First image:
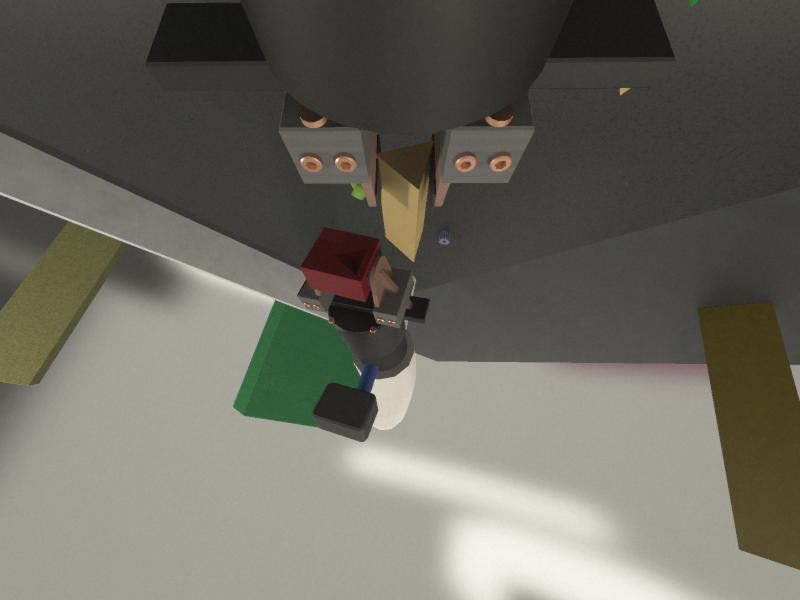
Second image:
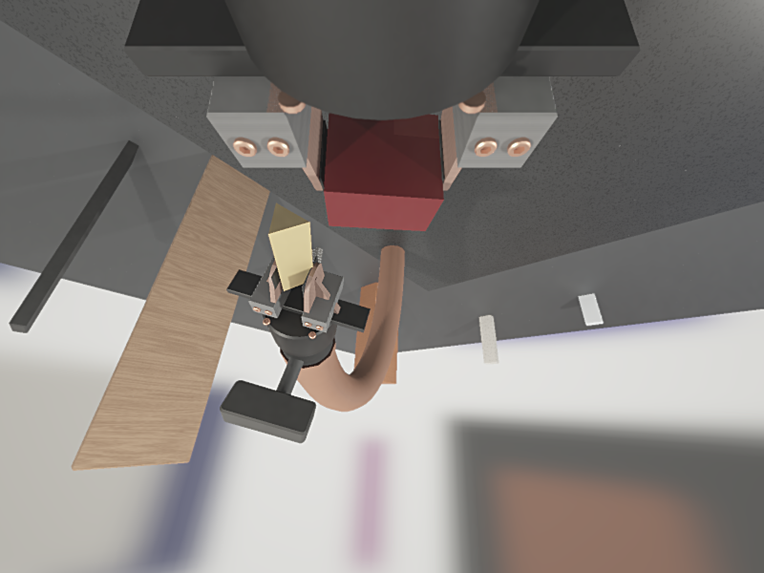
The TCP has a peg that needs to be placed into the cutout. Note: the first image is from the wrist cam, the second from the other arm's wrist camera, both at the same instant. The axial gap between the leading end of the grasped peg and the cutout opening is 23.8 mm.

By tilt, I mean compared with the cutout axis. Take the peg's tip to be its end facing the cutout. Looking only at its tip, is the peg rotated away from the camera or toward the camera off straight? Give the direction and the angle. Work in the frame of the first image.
Away from the camera, 14.5°

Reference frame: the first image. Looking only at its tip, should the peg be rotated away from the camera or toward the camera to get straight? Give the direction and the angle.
Toward the camera, 14.5°

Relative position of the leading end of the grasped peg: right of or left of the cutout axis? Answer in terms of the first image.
Right

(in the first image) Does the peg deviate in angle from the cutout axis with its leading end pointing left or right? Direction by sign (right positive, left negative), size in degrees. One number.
2.1

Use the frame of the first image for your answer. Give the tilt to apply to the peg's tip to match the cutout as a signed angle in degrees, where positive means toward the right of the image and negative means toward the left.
-2.1°

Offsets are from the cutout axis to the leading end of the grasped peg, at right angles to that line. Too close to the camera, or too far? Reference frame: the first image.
Too close.
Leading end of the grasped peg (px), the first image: [407, 242]
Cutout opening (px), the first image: [352, 259]
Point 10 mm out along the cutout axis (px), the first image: [349, 248]
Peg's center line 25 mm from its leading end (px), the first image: [408, 214]
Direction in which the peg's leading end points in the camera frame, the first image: [0.02, 0.28, 0.96]
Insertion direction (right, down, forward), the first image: [0.01, 0.52, 0.86]
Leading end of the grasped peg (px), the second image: [285, 219]
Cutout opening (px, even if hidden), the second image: [357, 196]
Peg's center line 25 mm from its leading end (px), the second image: [290, 250]
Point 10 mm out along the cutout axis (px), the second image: [356, 209]
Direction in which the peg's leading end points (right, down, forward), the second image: [0.18, -0.48, -0.86]
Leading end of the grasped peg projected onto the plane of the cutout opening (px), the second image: [271, 189]
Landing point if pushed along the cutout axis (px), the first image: [407, 270]

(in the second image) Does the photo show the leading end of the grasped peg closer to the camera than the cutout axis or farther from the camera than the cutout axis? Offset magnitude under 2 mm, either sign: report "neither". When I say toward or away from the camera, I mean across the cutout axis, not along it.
Farther

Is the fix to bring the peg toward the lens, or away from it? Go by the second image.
Toward the lens, 9 mm.

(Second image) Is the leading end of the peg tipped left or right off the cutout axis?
Right

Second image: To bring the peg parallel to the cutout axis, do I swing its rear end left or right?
Right
